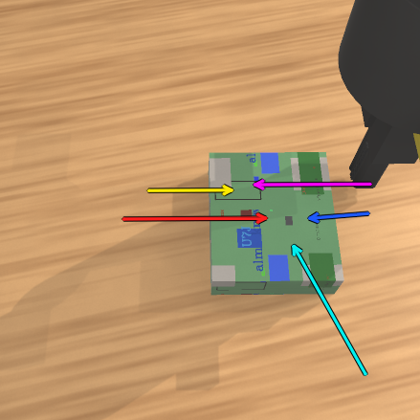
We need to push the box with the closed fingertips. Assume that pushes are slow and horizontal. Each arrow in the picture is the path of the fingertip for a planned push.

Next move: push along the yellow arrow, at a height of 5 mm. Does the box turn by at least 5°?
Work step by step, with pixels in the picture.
The push goes from [148, 190] to [231, 190].
In the picture, it goes mostly right.
The center of mass is at [270, 221]. Projected to the push's height, it's at [268, 226].
The push's line passes above the center of mass.
Pushing right, above the center of mass, turns it clockwise.
Answer: Yes
